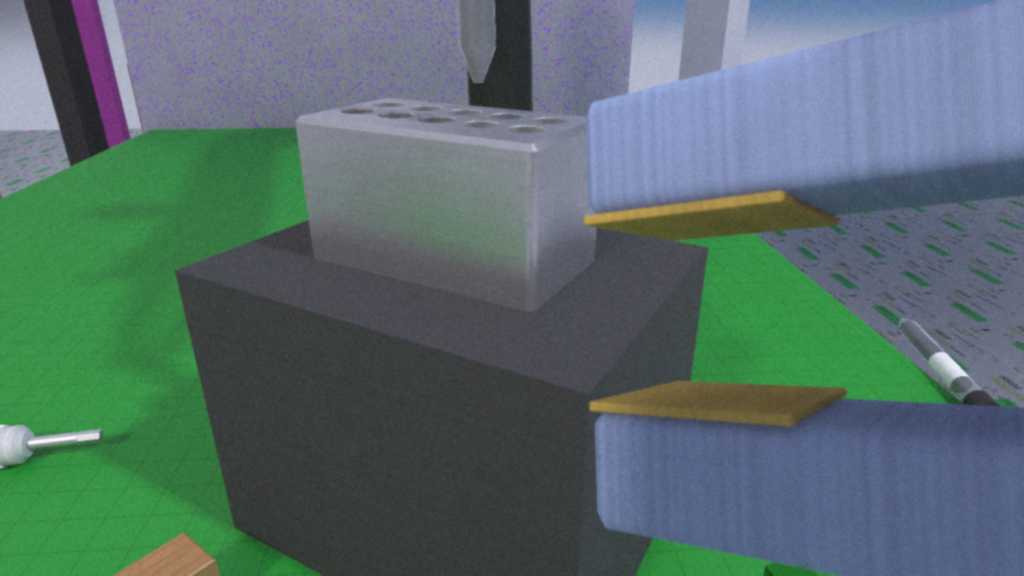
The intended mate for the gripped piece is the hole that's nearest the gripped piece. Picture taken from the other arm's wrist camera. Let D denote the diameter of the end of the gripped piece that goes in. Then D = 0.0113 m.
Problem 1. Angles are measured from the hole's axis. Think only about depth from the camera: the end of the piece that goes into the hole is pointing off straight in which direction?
Toward the camera
